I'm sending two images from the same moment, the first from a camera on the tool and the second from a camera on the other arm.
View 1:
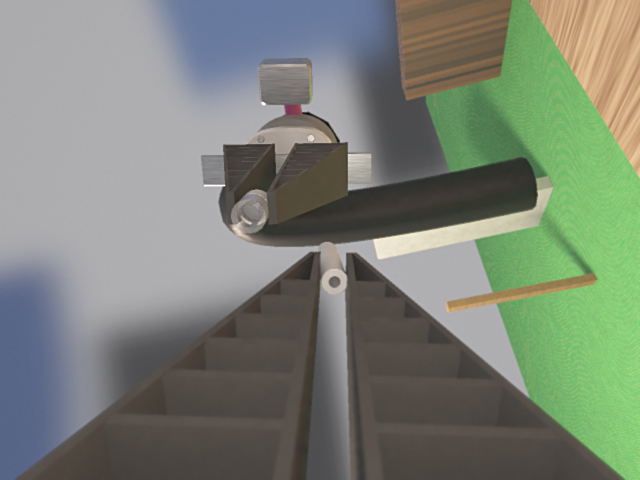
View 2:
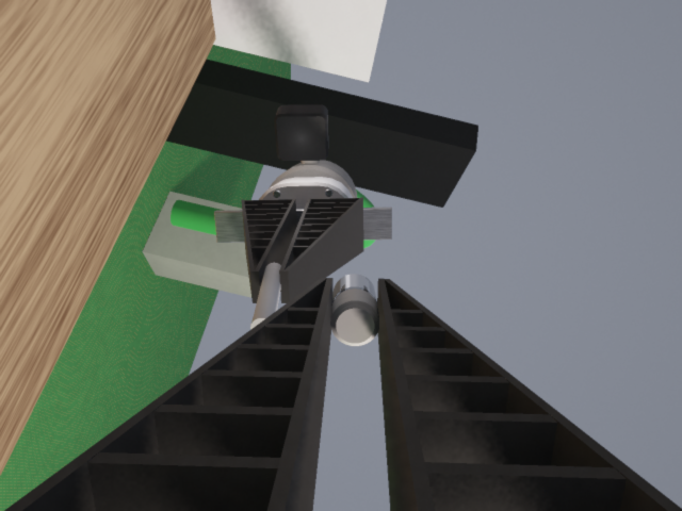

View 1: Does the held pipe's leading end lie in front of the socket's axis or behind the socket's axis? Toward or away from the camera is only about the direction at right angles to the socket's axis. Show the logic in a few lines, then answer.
View 1: tip at (327,251), socket at (248,216)
View 2: tip at (262,328), socket at (354,293)
Let g be the gap along the axis, d the offset away from view 1's camera, and s the offset to the right in view 1
s ≈ 33.6 mm
In view 1 it looks -7.7 mm out along the axis: 0.29 g + 0.9 d - 0.32 s = -7.7
In view 2 it looks -10.6 mm out along the axis: 0.36 g - 0.89 d - 0.29 s = -10.6
Solving: g = 3.3 mm, d = 2.3 mm
Answer: behind
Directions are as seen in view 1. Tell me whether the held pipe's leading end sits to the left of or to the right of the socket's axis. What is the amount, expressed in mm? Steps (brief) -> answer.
Tip at (327,251), socket at (248,216)
Gap along the axis ≈ 3.1 mm
Pushed straight in, it lands at (327,249)
Its miss has a component of 85.1 px to the right
Scale that way ≈ 2.53 px/mm
Offset = 85.1 / 2.53 = 33.6 mm
Answer: right, 33.6 mm
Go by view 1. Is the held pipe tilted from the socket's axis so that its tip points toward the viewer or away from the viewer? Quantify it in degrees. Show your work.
If it were straight, the held pipe would be seen about 18° from end-on
It's seen about 11° from end-on
Its back end leans 18 - 11 = 7° toward the viewer, so its tip points away from the viewer
Answer: away, 7 degrees
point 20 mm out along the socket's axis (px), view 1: (238,229)
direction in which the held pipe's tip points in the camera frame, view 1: [-0.03, -0.16, 0.99]
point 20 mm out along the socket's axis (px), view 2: (353,273)
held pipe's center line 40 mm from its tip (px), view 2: (273,276)
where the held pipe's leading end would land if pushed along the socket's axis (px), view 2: (260,332)
